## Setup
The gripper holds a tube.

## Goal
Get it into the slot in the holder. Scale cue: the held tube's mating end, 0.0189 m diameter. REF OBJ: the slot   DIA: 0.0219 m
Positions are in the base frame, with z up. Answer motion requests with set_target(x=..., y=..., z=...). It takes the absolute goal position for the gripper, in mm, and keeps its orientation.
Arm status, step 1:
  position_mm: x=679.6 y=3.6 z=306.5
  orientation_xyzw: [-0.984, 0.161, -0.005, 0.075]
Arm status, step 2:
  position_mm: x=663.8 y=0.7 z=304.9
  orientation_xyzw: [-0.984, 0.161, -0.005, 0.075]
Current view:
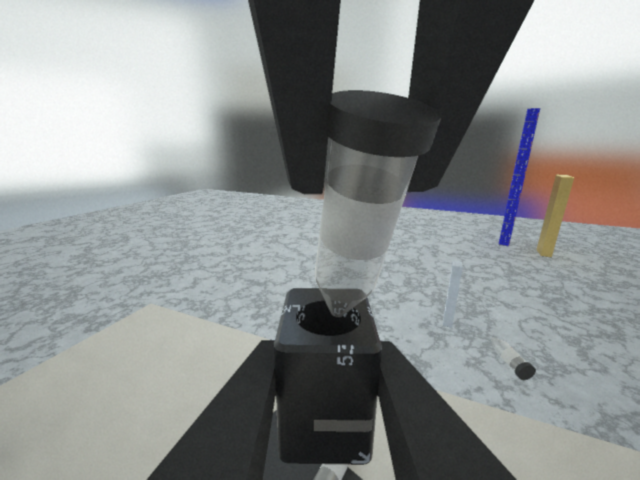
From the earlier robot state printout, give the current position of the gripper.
x=663.8 y=0.7 z=304.9
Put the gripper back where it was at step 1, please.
set_target(x=679.6, y=3.6, z=306.5)
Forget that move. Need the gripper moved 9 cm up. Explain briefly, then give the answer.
Now at x=663.8 y=0.7 z=304.9
Move by x=0.0 y=0.0 z=90.0
x: 663.8 + 0.0 = 663.8
y: 0.7 + 0.0 = 0.7
z: 304.9 + 90.0 = 394.9
Answer: set_target(x=663.8, y=0.7, z=394.9)
